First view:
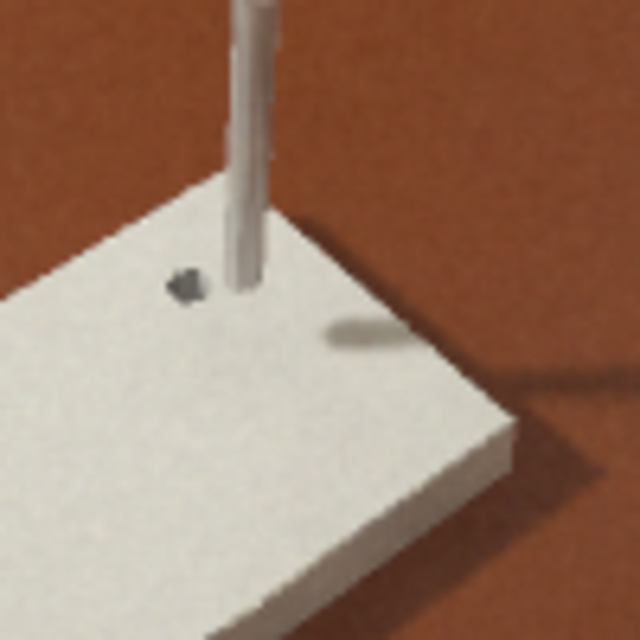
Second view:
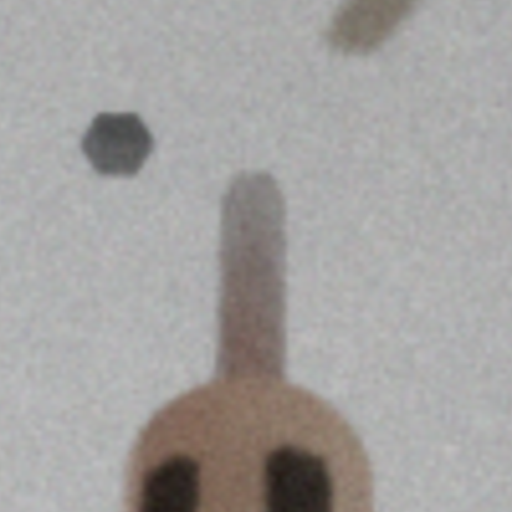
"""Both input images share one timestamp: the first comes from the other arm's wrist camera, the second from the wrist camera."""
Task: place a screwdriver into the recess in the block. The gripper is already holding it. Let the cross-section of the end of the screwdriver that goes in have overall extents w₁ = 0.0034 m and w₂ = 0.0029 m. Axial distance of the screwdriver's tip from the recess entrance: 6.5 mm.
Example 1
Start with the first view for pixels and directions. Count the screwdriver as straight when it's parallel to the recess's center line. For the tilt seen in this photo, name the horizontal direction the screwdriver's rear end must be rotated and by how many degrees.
Left, 3°

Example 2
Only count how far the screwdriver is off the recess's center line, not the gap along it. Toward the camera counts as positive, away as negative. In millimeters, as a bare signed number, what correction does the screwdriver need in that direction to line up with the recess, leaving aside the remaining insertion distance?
-5.4

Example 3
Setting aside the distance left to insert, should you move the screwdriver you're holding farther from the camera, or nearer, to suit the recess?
Farther

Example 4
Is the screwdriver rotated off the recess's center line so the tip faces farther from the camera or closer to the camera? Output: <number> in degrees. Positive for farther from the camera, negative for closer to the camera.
-5
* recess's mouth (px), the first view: (189, 286)
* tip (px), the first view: (242, 281)
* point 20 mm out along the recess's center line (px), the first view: (182, 120)
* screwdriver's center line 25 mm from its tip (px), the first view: (254, 39)
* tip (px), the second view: (253, 197)
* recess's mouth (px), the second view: (117, 144)
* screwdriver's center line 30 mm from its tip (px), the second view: (248, 459)
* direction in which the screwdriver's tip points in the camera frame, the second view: [0.05, -0.60, 0.80]
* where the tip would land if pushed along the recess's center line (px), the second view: (249, 139)
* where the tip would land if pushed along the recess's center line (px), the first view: (243, 333)
